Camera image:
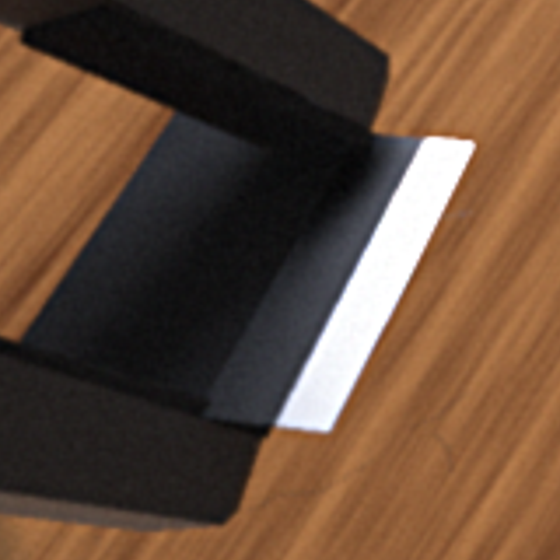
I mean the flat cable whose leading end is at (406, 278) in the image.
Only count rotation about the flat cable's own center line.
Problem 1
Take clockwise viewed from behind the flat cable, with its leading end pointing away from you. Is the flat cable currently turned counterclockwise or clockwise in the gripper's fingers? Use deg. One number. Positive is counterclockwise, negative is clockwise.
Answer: 17

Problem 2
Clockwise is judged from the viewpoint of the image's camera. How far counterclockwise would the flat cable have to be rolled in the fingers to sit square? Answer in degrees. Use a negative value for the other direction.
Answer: 17

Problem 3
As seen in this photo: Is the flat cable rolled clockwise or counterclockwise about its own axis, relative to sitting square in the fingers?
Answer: Clockwise
